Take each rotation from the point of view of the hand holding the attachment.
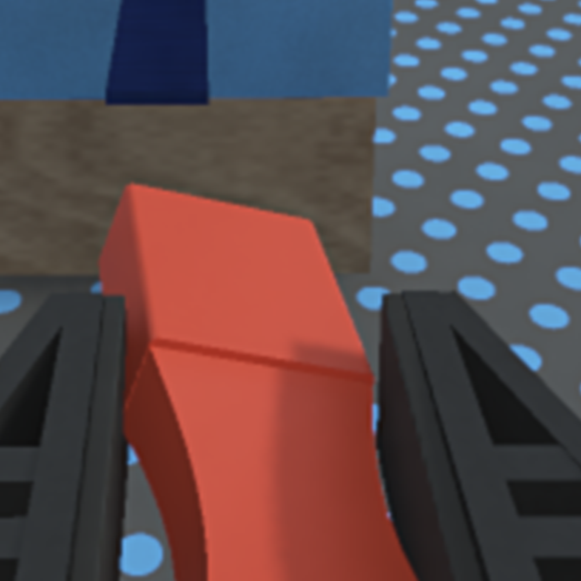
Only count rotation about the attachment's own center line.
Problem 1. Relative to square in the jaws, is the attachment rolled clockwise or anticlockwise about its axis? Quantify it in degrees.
clockwise, 19.3°
